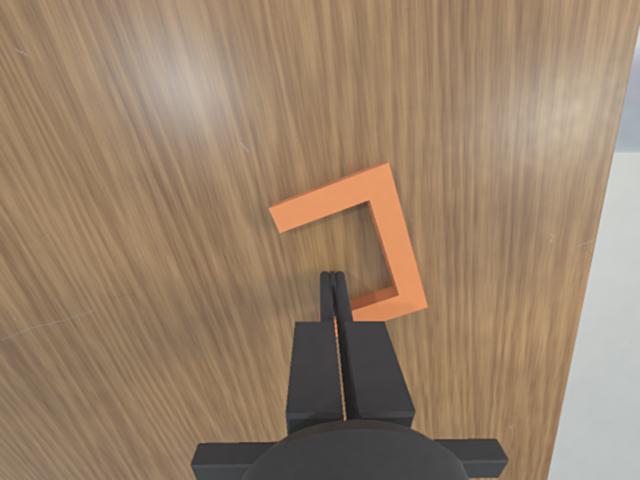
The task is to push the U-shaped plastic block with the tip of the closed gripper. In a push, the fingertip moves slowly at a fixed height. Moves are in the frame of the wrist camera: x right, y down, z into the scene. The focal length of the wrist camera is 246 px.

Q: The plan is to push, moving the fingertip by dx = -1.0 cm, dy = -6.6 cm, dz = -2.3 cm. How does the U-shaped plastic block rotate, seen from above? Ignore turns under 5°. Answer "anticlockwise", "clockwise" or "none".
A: clockwise

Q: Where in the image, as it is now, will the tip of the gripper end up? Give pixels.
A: (315, 168)

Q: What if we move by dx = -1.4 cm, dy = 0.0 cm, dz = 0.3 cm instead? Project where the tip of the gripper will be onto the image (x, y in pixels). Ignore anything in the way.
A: (309, 284)
